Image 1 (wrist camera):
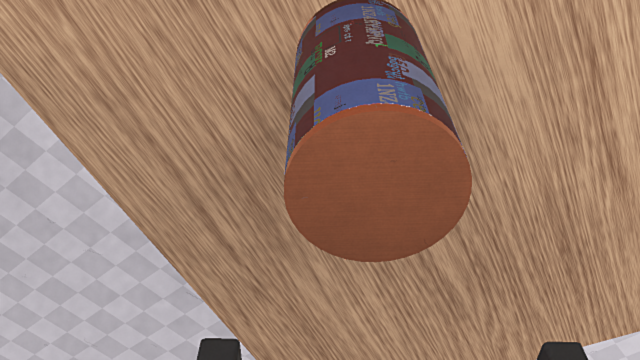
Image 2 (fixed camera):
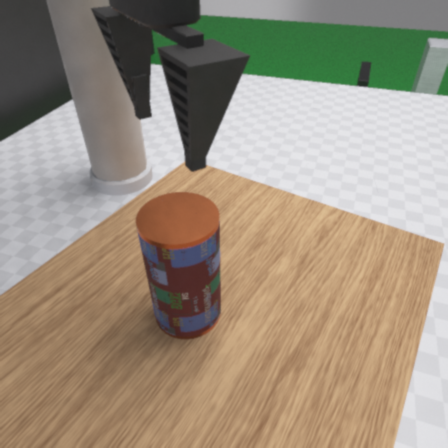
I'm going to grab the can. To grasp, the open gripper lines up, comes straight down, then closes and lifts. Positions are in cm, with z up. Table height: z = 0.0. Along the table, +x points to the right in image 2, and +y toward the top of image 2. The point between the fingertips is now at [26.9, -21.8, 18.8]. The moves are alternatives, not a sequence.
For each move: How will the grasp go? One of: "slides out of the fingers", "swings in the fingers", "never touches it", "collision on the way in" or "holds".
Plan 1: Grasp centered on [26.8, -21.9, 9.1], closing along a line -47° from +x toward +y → holds
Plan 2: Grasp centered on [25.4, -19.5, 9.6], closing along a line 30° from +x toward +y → slides out of the fingers
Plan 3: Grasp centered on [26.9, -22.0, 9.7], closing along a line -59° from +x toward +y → holds
